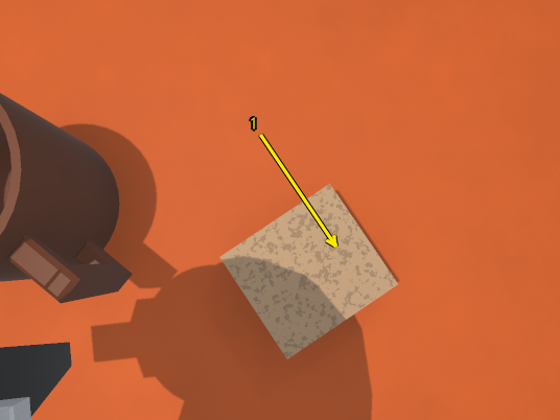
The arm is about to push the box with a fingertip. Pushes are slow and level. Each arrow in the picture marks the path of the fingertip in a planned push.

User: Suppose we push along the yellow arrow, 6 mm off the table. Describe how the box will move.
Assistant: It slides, and turns clockwise by about 35° (seen from above).
